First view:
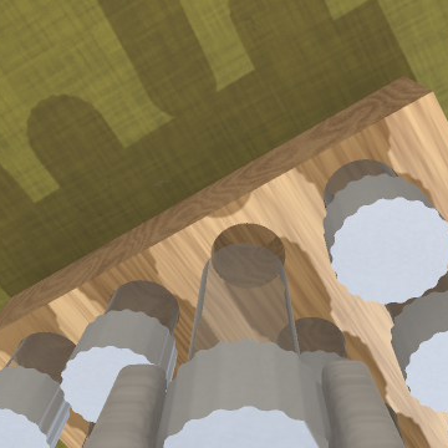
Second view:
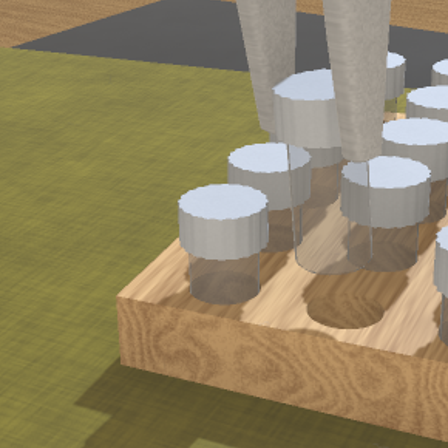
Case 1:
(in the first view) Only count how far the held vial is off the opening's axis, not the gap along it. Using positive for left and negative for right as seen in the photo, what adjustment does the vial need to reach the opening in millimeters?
-1 mm
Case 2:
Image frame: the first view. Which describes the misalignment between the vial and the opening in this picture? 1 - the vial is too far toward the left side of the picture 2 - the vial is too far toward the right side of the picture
1
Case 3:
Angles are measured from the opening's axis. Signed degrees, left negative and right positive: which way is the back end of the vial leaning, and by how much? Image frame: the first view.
+2°
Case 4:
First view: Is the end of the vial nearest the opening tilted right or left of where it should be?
left
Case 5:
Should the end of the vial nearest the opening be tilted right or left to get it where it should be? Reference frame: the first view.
right
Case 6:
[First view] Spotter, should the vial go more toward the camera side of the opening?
No
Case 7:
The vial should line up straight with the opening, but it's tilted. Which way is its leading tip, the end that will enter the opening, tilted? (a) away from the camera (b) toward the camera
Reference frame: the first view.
a
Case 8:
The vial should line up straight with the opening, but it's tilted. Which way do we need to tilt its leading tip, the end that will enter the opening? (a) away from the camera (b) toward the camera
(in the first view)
b
